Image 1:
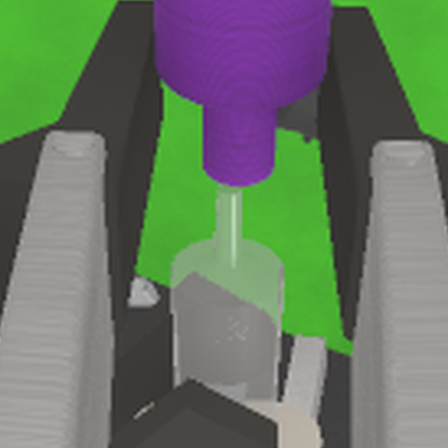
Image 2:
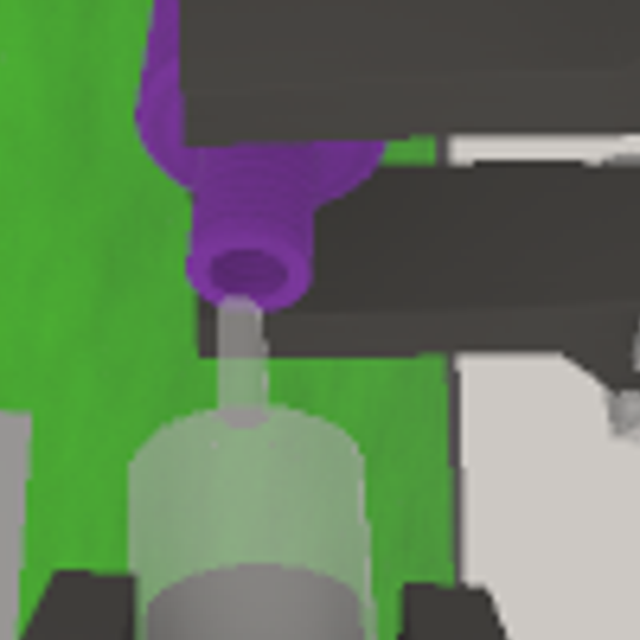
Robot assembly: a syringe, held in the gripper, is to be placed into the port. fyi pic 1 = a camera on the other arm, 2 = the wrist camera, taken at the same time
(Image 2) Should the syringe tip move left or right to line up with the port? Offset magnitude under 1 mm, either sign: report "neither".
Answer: neither

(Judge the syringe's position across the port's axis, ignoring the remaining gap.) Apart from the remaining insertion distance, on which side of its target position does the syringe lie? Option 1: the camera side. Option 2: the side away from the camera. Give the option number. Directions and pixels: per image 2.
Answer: 1

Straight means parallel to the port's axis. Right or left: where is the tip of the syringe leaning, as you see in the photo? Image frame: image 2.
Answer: left

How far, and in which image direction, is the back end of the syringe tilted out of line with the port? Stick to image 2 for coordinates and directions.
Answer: 6° to the right
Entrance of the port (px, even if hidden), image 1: (238, 163)
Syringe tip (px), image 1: (229, 187)
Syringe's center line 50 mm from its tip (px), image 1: (225, 387)
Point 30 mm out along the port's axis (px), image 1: (234, 285)
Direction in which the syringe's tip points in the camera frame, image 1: [0.02, -0.91, -0.42]
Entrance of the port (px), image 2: (248, 273)
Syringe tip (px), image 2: (238, 311)
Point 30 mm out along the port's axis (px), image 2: (223, 532)
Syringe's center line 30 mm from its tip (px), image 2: (251, 582)
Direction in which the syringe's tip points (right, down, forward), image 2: [-0.04, -0.90, 0.43]
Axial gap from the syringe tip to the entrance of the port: 5.9 mm
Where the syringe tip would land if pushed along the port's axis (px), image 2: (243, 264)
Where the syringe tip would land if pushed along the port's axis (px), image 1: (229, 161)
